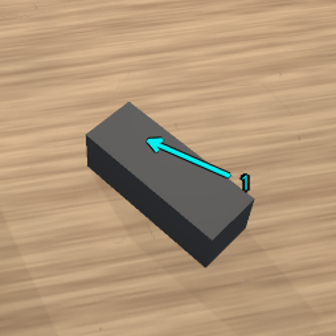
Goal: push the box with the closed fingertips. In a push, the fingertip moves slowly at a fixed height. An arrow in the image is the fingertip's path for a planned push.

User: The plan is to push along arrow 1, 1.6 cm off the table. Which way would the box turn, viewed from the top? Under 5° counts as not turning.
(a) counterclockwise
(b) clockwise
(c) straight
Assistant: a
